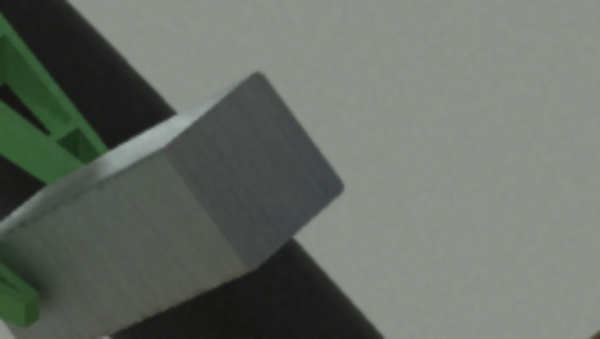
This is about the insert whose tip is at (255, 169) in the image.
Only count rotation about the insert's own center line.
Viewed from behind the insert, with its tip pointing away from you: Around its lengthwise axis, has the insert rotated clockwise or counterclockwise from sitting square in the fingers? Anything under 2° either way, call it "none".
clockwise
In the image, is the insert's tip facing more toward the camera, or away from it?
toward
